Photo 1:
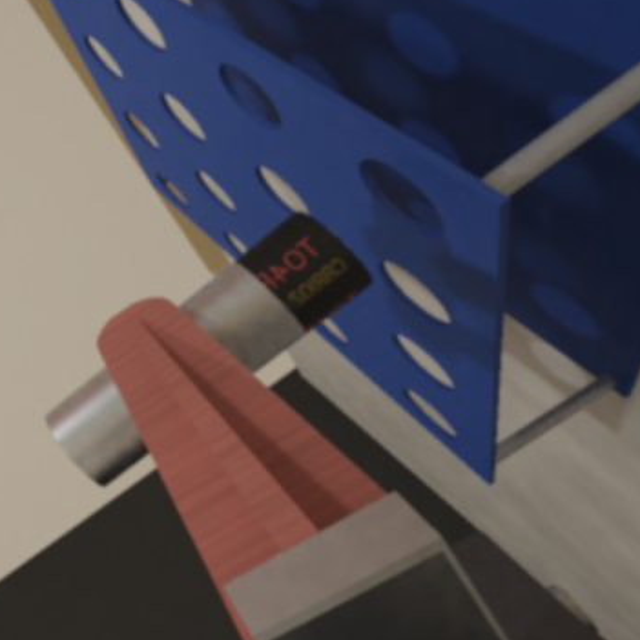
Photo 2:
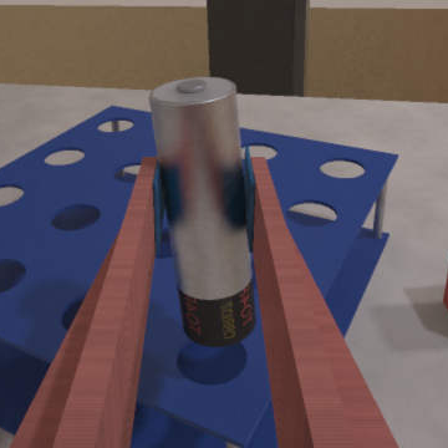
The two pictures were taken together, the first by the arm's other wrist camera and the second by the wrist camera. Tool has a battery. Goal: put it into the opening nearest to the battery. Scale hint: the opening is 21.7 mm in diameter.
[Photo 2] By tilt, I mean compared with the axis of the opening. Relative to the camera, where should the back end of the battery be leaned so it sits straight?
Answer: Toward the camera

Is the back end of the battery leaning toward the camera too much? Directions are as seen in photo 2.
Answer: No

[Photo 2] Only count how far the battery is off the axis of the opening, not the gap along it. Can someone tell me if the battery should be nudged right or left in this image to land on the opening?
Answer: It should be nudged left.

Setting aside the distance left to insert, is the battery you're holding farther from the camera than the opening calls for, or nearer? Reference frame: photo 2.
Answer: Nearer

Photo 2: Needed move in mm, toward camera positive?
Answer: -3.7 mm

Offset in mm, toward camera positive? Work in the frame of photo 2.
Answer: 3.7 mm

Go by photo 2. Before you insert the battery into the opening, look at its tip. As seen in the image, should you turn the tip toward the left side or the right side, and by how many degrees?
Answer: The left side, 4 degrees

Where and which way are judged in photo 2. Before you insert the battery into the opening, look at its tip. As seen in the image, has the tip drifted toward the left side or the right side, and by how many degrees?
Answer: The right side, 4 degrees
